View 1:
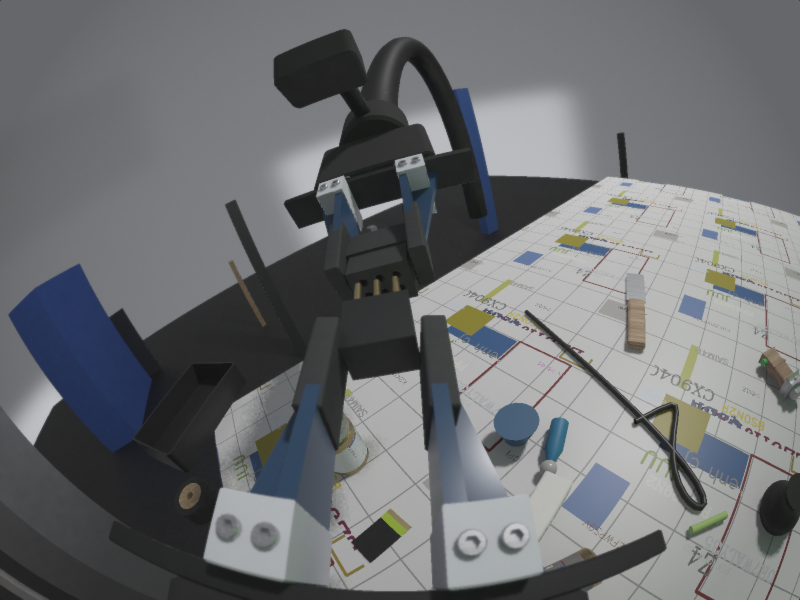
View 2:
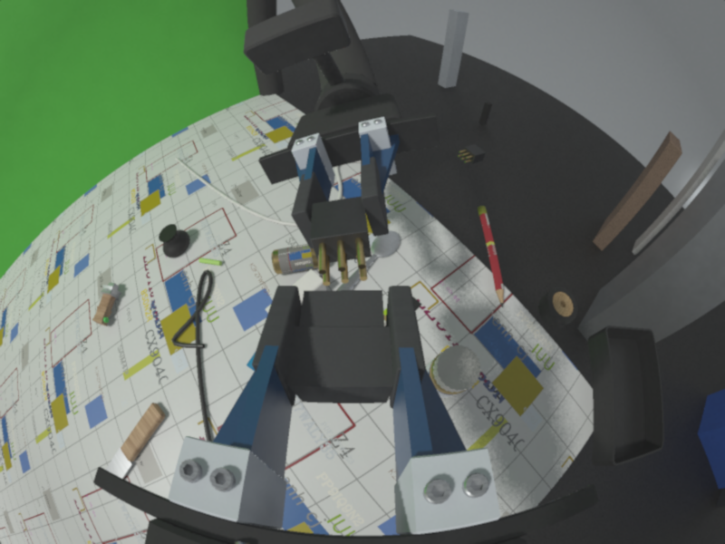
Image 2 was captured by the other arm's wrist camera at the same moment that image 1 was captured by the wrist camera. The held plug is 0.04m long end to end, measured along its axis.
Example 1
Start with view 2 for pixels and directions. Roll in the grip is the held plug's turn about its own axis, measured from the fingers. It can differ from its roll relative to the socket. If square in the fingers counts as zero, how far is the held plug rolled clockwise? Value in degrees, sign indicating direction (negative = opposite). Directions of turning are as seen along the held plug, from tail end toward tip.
-8.4
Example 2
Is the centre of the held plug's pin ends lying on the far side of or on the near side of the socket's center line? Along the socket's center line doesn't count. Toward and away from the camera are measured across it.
Near side
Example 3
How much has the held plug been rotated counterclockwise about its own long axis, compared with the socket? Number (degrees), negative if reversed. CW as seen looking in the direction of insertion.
-6.4
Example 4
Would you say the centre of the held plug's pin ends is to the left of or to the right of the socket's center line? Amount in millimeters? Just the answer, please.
0.7 mm left
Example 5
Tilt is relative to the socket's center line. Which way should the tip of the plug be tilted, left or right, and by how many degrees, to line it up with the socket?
Left, 4.2 degrees
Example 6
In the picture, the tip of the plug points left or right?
right
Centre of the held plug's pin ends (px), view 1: (378, 290)
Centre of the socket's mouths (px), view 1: (382, 285)
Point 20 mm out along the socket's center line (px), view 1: (381, 313)
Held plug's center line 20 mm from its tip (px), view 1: (380, 320)
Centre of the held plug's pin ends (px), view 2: (343, 275)
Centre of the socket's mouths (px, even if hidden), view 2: (344, 305)
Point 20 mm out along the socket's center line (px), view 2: (345, 267)
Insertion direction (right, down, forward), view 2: [0.01, 0.78, -0.63]
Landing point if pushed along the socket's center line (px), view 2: (342, 297)
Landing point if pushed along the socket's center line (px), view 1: (379, 276)
